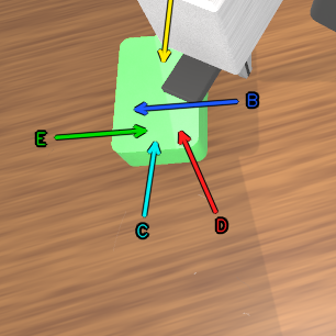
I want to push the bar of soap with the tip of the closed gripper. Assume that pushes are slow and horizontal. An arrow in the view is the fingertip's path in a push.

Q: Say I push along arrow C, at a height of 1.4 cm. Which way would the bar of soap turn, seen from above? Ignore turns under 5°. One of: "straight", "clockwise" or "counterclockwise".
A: straight
